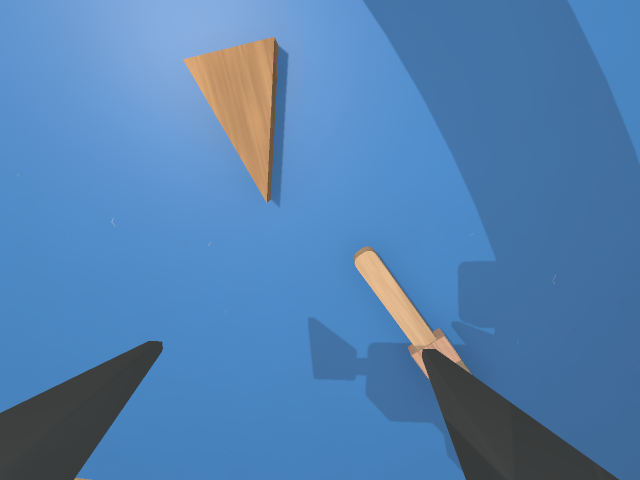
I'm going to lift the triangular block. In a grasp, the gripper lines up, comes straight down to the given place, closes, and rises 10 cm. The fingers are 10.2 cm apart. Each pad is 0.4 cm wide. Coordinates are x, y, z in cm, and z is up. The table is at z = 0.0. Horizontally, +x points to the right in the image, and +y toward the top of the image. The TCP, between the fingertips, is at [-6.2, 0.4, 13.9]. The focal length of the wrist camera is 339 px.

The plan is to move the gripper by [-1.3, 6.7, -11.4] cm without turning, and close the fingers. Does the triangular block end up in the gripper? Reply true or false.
false

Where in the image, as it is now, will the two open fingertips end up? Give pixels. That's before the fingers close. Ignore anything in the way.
[212, 163] and [364, 165]

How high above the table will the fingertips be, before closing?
2.4 cm

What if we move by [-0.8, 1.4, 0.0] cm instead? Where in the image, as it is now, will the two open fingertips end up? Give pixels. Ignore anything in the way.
[137, 313] and [403, 320]
